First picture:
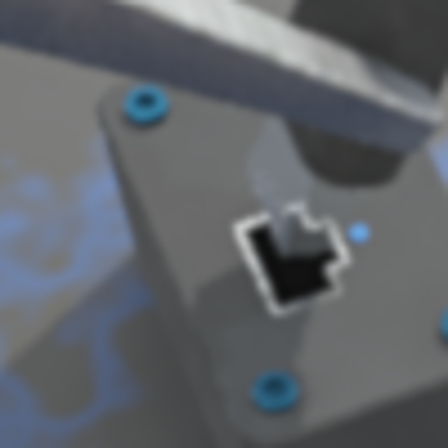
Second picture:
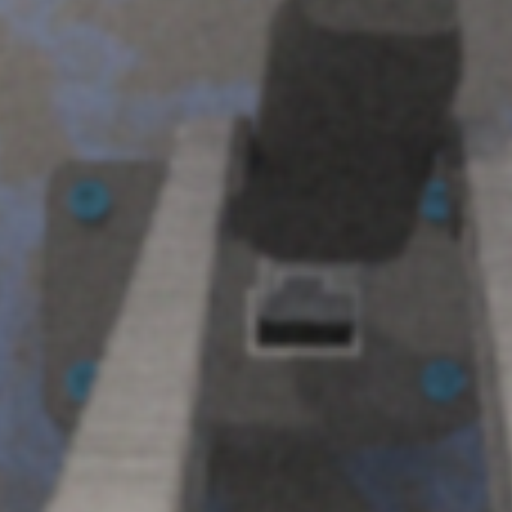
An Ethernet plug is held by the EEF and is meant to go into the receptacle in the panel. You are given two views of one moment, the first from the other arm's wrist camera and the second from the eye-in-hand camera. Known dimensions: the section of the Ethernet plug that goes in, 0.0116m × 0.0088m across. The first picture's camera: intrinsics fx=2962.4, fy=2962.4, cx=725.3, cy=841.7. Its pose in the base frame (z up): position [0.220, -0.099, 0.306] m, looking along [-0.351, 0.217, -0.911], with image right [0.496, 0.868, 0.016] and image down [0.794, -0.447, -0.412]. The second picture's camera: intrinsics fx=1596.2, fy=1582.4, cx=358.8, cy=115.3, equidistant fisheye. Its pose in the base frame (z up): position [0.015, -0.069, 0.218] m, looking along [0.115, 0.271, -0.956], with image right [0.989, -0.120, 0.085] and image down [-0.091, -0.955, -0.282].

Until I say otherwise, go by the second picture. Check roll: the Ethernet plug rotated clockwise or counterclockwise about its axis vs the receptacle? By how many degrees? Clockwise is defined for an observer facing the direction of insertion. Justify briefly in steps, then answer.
Across its tip, its midline runs from [258, 297] to [359, 299]
Matched to the receptacle, that would run from [258, 297] to [359, 299]
So it's rolled about 0°
So: 0°
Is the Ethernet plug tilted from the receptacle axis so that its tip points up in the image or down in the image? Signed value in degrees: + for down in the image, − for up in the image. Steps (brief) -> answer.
Tip at [308, 298]
30 mm back along its center line: [346, 134]
If it were straight, that would be at [326, 245]
The difference has a component of 117.8 px up in the image
At about 9.86 px/mm, that's 117.8 / 9.86 = 11.9 mm
Its back end leans asin(11.9 / 30) = 23° that way, so its tip points down in the image
So: 23
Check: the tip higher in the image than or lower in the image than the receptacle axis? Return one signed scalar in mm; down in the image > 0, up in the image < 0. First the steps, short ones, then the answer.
Tip at [308, 298], receptacle at [303, 320]
Gap along the axis ≈ 8.4 mm
Pushed straight in, it lands at [305, 310]
Its miss has a component of 10.5 px up in the image
Scale that way ≈ 8.19 px/mm
Offset = 10.5 / 8.19 = 1.3 mm
So: -1.3
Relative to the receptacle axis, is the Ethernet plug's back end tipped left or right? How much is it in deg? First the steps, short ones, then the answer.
Tip at [308, 298]
30 mm back along its center line: [346, 134]
If it were straight, that would be at [326, 245]
The difference has a component of 22.1 px right
At about 10.22 px/mm, that's 22.1 / 10.22 = 2.2 mm
Its back end leans asin(2.2 / 30) = 4° that way, so its tip points left
So: right, 4°
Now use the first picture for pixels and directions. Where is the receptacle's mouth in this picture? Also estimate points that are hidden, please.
[288, 259]
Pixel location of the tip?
[290, 210]
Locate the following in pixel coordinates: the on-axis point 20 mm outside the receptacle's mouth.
[265, 147]
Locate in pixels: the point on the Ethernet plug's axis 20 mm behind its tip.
[346, 91]
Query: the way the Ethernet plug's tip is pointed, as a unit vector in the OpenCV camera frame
[-0.41, 0.45, 0.79]
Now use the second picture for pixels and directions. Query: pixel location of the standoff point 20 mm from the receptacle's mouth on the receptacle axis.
[313, 292]
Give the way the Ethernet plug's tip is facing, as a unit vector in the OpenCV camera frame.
[-0.15, 0.64, 0.76]
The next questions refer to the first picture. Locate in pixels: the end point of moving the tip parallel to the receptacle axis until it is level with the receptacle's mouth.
[299, 256]
